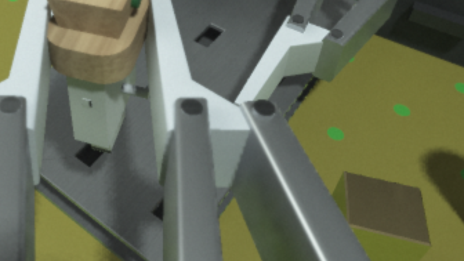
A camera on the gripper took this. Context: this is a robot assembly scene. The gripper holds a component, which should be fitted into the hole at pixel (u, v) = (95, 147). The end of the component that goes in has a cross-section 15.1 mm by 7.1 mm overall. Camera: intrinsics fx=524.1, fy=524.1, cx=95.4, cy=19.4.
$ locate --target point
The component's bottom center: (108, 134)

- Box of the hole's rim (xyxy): [74, 130, 115, 166]
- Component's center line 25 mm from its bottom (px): (105, 86)
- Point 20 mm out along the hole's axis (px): (94, 115)
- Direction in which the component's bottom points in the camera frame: [0.05, 0.75, 0.66]
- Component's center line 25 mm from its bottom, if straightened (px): (108, 85)
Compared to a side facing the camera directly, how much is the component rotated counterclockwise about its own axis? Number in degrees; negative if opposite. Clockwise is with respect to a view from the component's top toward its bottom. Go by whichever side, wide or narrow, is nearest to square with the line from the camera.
-22
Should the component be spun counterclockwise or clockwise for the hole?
Clockwise
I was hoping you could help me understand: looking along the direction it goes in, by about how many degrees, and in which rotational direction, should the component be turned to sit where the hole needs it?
20° clockwise
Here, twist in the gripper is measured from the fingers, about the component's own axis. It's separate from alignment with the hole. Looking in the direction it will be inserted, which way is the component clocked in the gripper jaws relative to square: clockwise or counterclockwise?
Clockwise
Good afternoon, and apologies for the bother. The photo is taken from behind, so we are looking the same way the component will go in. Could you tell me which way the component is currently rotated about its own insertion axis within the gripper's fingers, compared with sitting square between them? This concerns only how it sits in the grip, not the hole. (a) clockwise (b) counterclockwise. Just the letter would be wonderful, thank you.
a
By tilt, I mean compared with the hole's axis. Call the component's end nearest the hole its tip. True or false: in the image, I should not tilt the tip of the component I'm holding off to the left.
False
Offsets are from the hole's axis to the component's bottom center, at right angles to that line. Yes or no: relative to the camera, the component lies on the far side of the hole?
No
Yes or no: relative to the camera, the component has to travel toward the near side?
No
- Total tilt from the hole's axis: 2 deg
